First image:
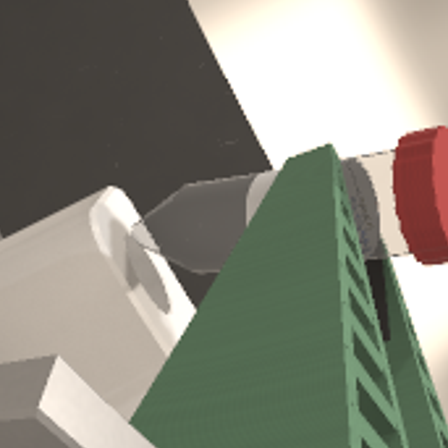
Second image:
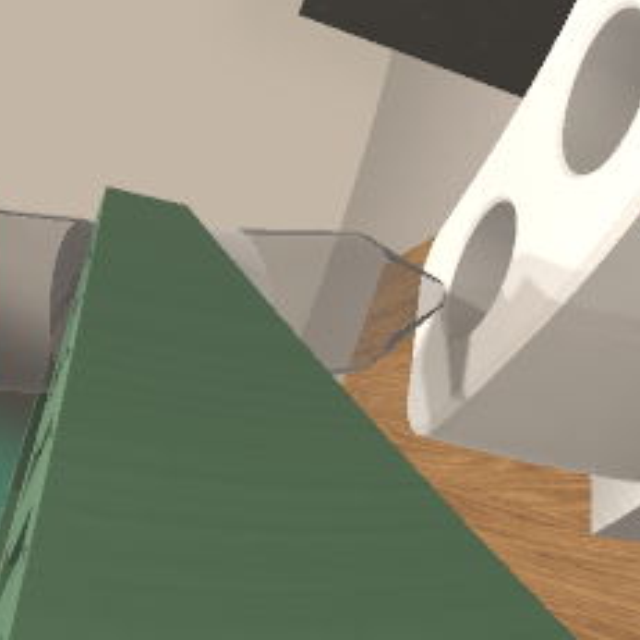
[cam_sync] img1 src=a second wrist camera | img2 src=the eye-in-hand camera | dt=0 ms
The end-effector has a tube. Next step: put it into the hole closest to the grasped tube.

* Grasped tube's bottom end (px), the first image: (138, 233)
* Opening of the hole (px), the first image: (149, 273)
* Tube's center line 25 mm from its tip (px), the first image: (205, 227)
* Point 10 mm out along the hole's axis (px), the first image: (179, 258)
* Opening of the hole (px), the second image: (477, 267)
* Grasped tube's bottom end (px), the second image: (434, 294)
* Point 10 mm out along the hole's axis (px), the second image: (428, 251)
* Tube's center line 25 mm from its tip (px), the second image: (334, 302)
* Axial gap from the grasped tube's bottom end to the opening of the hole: 2.8 mm
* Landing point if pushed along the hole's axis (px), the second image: (446, 298)
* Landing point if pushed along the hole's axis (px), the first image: (130, 237)
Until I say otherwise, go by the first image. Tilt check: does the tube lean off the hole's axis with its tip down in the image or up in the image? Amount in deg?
16 degrees up
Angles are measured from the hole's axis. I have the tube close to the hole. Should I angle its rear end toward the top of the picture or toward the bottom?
Top
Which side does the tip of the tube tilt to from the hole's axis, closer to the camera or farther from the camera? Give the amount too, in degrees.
31 degrees farther
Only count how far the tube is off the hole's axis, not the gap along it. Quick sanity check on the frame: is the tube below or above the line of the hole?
Above
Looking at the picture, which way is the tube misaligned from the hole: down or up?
Up
